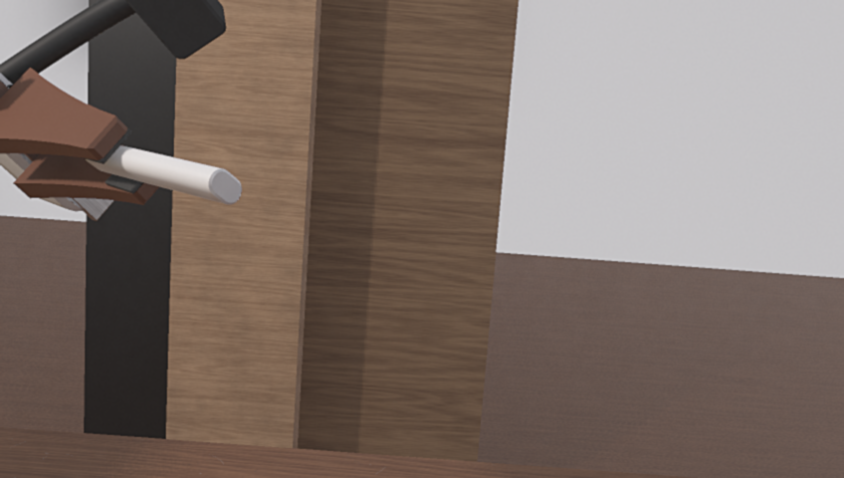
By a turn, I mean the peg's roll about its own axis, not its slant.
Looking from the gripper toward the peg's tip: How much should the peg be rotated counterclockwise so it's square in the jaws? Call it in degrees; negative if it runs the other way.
+8

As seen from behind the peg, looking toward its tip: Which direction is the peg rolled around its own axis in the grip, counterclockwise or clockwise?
Clockwise

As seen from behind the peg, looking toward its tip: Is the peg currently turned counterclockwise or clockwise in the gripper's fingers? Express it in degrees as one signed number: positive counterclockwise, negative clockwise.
-8

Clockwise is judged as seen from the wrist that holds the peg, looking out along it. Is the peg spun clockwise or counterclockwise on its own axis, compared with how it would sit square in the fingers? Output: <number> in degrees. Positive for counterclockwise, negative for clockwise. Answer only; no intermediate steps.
-8
